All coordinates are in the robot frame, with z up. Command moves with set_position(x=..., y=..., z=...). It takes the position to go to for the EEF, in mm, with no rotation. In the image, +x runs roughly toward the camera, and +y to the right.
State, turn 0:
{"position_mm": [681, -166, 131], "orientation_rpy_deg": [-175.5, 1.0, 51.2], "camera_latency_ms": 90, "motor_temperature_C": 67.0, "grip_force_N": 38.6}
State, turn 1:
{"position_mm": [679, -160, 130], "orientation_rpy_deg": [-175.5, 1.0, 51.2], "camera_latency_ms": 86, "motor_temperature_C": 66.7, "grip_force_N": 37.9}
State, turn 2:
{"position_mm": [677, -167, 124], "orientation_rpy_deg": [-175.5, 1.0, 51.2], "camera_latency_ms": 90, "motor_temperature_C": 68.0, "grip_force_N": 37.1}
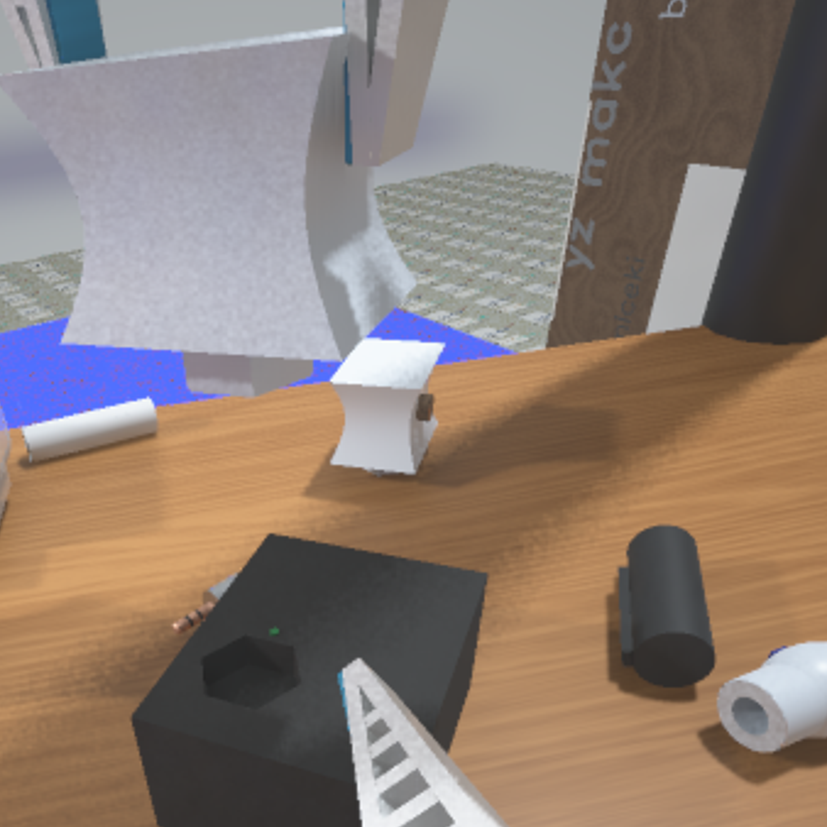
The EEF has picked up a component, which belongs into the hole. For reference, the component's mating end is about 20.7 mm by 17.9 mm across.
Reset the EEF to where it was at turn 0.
set_position(x=681, y=-166, z=131)

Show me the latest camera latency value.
90 ms

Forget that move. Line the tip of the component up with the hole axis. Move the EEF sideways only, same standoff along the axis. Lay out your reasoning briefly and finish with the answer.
Now at [677, -167, 124]
Move by [-2, -4, 0]
x: 677 - 2 = 675
y: -167 - 4 = -171
z: 124 + 0 = 124
Final answer: set_position(x=675, y=-171, z=124)
